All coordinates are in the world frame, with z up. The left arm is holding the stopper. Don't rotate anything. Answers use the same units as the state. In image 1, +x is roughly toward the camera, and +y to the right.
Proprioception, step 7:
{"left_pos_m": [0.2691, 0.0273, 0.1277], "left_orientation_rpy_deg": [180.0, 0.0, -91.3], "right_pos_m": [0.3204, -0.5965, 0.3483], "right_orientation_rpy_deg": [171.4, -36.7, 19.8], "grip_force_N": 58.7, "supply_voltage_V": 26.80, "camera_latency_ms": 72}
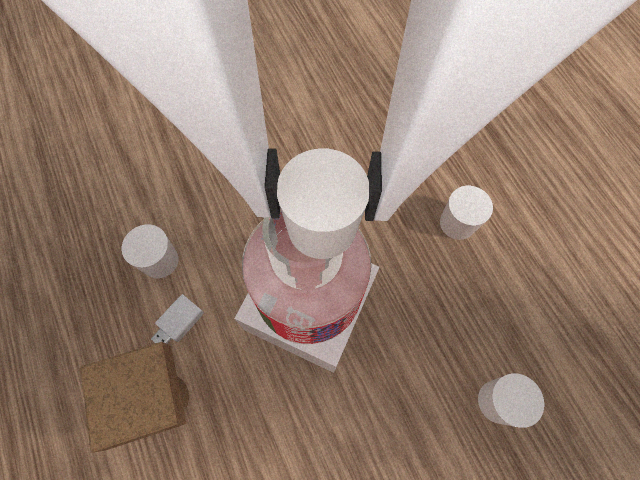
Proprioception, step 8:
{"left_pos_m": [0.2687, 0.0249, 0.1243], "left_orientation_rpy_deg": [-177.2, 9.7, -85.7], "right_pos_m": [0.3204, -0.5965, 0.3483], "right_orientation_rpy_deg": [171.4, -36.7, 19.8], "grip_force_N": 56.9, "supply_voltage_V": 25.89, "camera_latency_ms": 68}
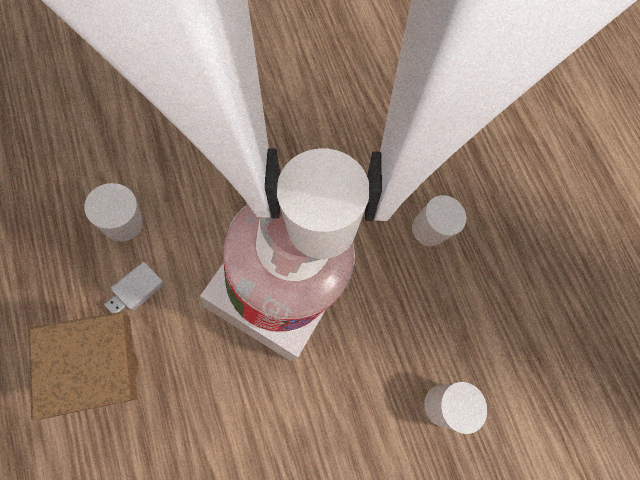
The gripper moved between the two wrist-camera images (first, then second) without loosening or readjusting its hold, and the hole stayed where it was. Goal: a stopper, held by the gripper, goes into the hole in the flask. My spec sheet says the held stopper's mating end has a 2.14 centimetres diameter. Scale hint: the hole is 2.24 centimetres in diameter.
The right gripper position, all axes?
[0.3204, -0.5965, 0.3483]

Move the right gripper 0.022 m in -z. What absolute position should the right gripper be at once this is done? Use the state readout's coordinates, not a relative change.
[0.3204, -0.5965, 0.3263]
